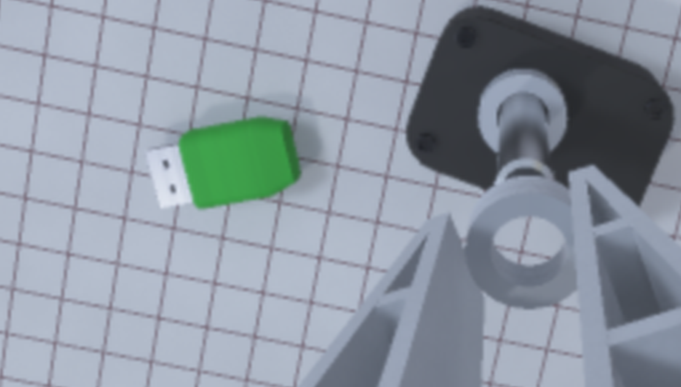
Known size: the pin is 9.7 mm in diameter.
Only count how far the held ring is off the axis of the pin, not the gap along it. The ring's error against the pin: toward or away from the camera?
Away

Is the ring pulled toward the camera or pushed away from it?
pushed

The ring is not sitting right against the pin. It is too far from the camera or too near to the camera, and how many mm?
Too far from the camera, by 3.9 mm.
